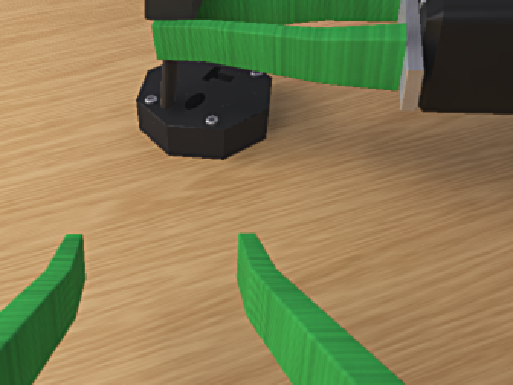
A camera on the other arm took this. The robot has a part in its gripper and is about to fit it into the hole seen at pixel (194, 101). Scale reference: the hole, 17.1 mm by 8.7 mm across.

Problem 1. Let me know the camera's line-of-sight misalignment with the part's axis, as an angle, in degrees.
53
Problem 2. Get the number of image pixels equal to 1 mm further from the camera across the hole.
1.1
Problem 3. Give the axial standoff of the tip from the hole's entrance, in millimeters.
3.1
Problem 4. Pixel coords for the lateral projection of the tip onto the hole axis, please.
(194, 96)
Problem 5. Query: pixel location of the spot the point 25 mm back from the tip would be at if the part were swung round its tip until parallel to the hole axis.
(165, 59)
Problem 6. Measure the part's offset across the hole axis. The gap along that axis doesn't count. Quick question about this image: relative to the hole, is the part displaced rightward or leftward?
It's displaced leftward.
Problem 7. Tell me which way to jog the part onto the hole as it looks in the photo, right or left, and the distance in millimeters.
Right, 14.6 millimeters
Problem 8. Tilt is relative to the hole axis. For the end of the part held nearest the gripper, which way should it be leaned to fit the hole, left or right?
left
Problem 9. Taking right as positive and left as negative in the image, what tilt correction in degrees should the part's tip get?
6°
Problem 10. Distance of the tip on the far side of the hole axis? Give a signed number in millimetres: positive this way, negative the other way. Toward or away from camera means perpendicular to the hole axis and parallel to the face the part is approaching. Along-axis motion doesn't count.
-3.5
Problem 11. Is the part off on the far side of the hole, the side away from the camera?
No
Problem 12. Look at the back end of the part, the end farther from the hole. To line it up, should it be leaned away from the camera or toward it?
Away
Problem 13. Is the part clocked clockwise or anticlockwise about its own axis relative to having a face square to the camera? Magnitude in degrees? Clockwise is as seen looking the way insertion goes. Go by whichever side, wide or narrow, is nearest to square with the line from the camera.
13° clockwise
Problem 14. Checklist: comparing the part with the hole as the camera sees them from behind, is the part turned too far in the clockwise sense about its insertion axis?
No
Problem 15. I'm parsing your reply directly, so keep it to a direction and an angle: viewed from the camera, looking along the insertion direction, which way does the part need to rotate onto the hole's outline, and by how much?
clockwise 18°
